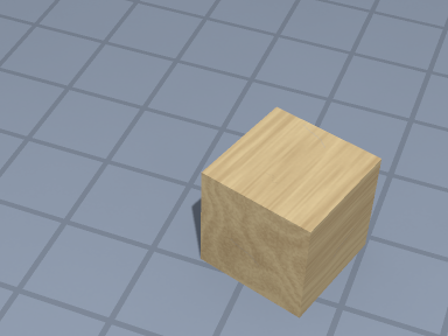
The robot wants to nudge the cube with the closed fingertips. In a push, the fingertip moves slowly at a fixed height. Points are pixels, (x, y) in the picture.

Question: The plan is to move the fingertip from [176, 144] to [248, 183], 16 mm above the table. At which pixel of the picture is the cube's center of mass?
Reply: [287, 210]

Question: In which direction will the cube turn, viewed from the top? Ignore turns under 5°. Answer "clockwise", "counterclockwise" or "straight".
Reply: straight
